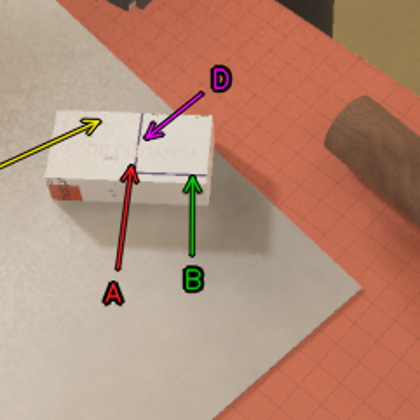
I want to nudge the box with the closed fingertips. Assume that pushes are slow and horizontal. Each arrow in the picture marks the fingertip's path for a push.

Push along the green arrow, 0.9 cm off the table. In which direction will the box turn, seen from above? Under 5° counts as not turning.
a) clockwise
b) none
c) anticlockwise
c

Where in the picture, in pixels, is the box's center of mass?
(132, 157)

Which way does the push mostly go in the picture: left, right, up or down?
up
